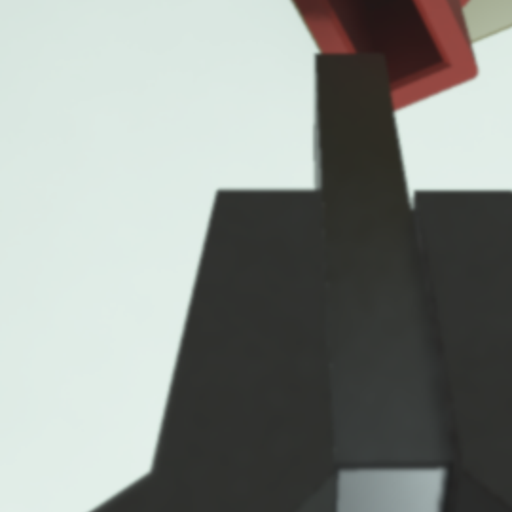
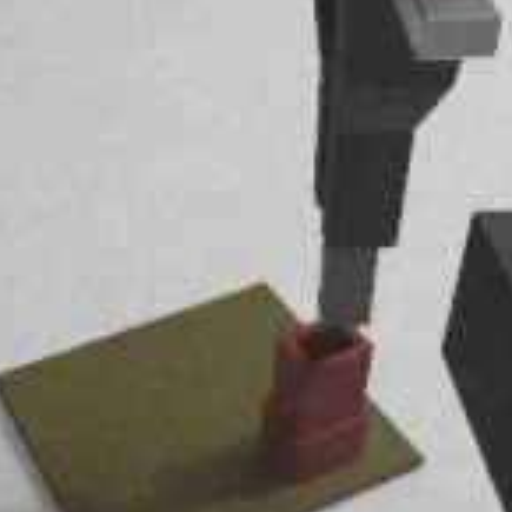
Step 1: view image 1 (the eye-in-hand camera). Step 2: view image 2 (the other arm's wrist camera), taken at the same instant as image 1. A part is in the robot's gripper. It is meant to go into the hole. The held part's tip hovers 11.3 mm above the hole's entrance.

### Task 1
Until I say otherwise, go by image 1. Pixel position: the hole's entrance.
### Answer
[386, 32]
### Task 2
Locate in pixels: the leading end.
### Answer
[347, 102]
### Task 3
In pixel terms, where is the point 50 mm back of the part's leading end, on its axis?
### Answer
[384, 487]
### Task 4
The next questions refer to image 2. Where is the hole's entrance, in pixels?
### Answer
[325, 341]
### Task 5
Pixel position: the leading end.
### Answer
[343, 317]
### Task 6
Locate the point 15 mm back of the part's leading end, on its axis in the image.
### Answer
[348, 264]
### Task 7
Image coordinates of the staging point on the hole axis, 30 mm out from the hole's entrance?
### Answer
[339, 239]
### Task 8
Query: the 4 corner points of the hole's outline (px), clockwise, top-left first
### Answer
[293, 338], [337, 322], [357, 343], [312, 360]
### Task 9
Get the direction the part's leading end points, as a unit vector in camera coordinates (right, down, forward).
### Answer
[0.06, 0.77, 0.64]
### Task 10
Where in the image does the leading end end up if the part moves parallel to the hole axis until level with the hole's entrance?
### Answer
[337, 354]
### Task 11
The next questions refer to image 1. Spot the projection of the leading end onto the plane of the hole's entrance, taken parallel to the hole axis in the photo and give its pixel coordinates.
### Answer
[345, 50]
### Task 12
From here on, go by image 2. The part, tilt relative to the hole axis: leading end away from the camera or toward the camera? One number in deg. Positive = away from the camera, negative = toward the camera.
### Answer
-1
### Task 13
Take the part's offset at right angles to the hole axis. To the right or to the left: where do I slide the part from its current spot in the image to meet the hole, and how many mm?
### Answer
To the left, 3.1 mm
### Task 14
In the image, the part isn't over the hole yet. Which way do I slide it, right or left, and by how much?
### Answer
Left, 3.1 mm
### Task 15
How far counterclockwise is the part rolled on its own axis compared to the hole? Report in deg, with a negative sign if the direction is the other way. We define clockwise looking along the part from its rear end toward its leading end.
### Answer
-27
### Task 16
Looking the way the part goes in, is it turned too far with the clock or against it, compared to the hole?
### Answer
With it
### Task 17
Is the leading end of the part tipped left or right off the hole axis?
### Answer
Right
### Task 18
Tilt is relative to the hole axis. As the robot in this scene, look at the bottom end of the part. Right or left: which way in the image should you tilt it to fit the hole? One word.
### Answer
left
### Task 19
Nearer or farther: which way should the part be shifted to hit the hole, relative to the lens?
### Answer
Farther
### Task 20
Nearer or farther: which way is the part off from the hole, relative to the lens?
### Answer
Nearer
